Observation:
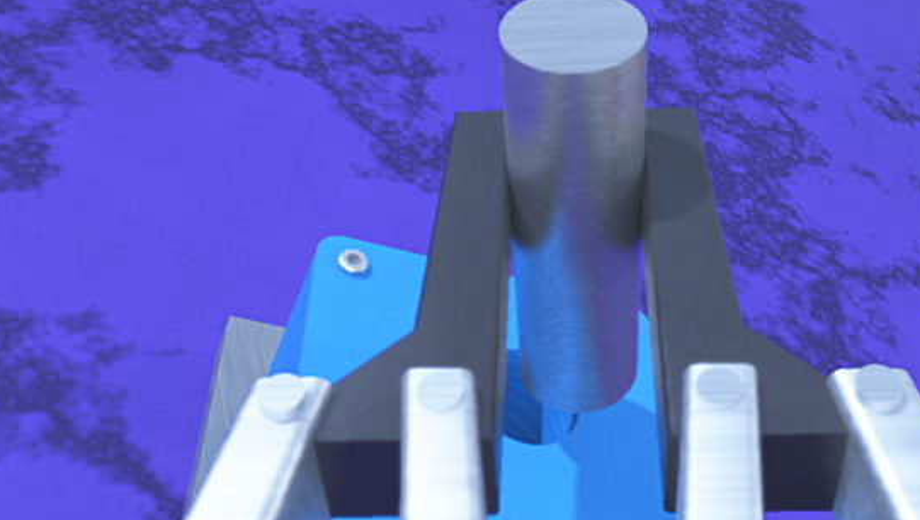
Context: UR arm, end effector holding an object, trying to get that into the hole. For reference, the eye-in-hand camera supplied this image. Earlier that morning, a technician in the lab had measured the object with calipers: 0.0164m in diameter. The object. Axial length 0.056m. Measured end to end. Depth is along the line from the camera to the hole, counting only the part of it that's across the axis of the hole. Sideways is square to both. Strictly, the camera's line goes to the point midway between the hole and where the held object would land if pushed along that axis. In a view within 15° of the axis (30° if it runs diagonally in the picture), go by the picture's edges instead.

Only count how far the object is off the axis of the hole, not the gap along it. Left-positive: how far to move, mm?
4 mm
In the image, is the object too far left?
No
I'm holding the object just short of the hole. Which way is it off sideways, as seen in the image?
Right.
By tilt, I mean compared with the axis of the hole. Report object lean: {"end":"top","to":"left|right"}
{"end":"top","to":"left"}
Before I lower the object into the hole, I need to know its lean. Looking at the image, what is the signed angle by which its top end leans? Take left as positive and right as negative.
21°
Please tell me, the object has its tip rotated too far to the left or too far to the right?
Too far to the right.
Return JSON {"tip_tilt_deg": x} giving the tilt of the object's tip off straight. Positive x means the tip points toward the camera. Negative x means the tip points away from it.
{"tip_tilt_deg": -10}
